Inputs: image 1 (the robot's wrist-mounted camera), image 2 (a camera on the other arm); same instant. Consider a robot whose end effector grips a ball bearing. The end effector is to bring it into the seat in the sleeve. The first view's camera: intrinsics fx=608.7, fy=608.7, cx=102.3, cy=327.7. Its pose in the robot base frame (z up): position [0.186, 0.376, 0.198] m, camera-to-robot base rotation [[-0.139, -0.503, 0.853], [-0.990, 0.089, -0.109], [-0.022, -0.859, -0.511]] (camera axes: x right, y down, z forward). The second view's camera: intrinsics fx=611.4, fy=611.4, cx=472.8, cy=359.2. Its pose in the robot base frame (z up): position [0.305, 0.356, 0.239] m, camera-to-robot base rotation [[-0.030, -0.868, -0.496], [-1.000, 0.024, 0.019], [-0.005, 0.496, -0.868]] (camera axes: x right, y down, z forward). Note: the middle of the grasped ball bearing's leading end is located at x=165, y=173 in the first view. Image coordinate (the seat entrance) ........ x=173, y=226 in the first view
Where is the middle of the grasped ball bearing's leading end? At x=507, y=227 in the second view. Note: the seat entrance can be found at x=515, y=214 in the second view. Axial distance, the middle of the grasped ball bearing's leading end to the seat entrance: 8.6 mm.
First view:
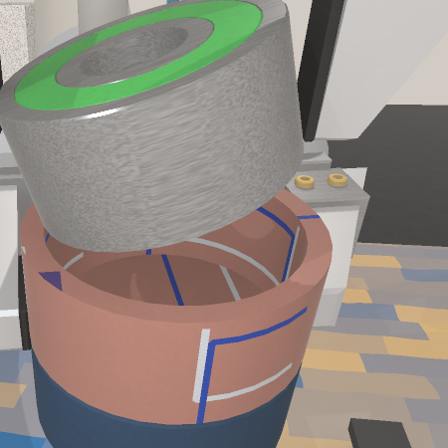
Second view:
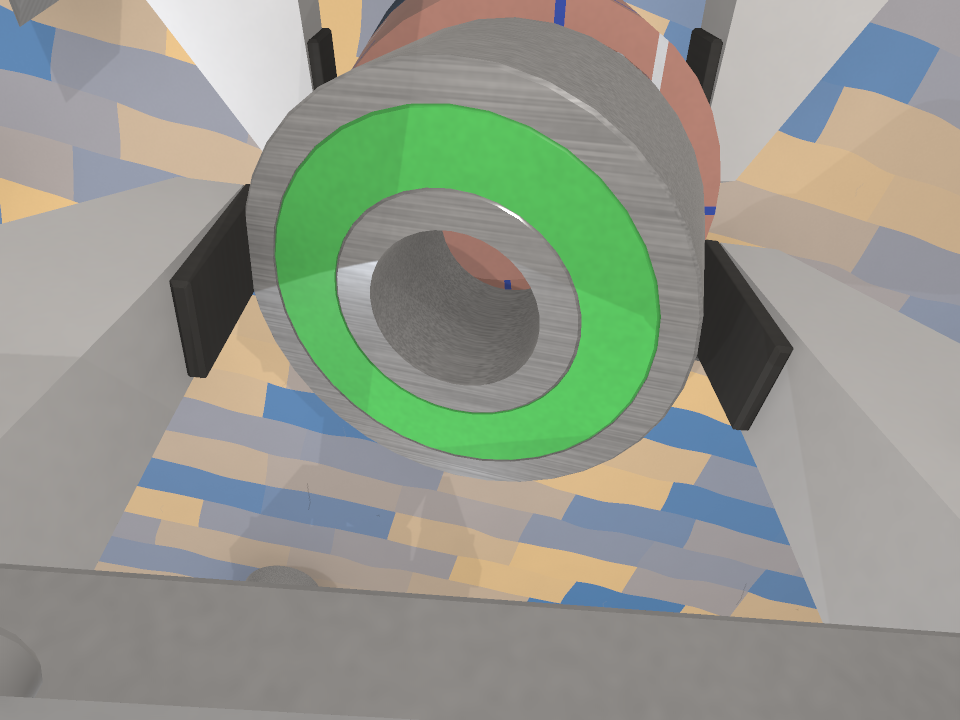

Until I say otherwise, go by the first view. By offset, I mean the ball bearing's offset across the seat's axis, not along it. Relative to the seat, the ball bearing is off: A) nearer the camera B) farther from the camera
B
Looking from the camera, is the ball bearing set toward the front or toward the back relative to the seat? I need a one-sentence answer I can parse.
It is set toward the back.
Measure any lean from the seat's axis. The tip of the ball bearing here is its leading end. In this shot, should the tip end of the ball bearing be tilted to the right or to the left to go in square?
It should be tilted to the left.
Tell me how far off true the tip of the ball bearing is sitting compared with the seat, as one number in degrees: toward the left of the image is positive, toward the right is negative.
-17°
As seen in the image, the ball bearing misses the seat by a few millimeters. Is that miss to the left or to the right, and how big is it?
To the left, 2.1 mm
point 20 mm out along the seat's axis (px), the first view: x=183, y=109
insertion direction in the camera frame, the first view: [0.00, 0.77, 0.64]
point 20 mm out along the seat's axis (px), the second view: x=525, y=298
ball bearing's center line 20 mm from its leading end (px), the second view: x=452, y=313
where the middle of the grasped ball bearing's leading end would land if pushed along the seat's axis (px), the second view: x=504, y=197
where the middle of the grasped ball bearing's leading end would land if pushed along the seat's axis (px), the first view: x=161, y=219
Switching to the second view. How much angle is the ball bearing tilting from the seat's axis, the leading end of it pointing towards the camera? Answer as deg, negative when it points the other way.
-5
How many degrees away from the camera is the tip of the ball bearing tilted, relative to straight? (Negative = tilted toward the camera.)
5°
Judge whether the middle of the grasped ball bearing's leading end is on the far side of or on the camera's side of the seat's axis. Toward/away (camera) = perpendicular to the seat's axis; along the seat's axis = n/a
camera's side
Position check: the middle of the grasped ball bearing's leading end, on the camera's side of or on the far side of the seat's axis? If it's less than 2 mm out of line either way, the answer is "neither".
camera's side
